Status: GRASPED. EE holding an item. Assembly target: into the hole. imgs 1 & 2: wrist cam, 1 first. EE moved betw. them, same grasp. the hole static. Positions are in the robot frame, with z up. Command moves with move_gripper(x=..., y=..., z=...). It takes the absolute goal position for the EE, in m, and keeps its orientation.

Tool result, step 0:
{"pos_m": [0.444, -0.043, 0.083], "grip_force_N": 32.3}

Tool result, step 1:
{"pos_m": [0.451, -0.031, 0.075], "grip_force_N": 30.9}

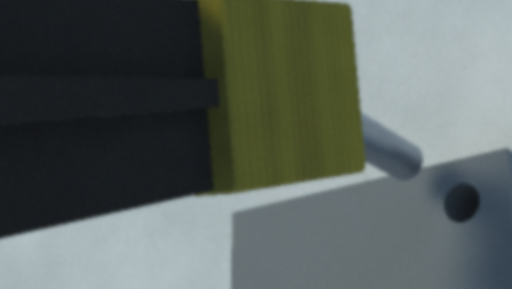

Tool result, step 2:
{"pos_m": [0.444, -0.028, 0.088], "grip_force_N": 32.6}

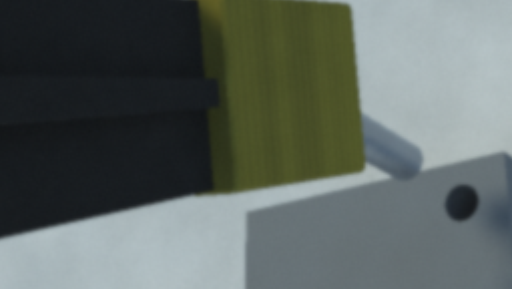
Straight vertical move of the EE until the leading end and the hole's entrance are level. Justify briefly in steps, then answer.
Now at [0.444, -0.028, 0.088]
Move by [0.000, 0.000, -0.022]
x: 0.444 + 0.000 = 0.444
y: -0.028 + 0.000 = -0.028
z: 0.088 - 0.022 = 0.066
Answer: move_gripper(x=0.444, y=-0.028, z=0.066)
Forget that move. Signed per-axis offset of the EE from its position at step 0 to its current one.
[0.000, 0.015, 0.005]
